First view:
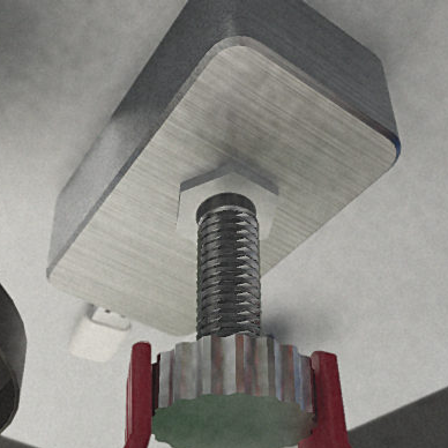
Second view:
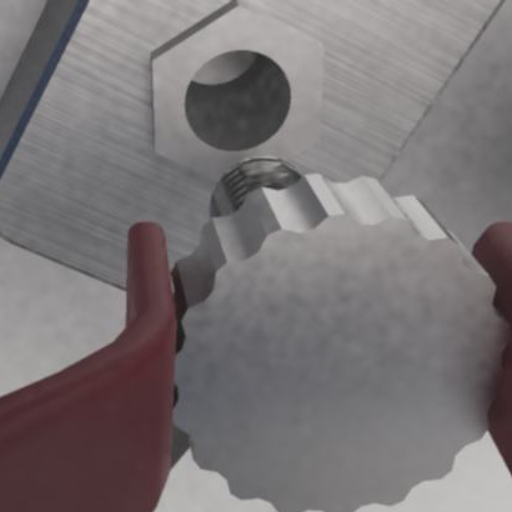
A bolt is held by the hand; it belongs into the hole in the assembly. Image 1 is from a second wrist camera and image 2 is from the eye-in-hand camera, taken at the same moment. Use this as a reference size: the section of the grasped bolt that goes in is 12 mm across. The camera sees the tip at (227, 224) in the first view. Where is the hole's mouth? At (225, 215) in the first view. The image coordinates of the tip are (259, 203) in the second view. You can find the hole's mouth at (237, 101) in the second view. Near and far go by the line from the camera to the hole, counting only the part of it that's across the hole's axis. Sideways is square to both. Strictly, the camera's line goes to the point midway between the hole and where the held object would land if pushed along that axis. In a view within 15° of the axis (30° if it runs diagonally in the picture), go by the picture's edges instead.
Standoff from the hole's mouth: 10.9 mm
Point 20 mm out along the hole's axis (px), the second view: (264, 172)
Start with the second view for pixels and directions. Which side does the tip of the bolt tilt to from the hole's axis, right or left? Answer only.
Left
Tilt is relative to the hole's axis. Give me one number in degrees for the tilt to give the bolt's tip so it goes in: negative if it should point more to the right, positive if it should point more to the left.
-2°
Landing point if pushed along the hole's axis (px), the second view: (245, 164)
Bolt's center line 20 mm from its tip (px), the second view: (290, 270)
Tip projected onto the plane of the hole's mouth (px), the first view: (226, 185)
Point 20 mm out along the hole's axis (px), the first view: (228, 289)
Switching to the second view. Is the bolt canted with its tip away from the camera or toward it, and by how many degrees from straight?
Tip away from the camera, 6°
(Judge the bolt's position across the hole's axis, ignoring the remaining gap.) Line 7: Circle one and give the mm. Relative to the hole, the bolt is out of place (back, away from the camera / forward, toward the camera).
Back, away from the camera, 8.1 mm
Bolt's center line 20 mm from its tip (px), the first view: (228, 313)
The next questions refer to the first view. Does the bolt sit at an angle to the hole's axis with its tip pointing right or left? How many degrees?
1 deg right
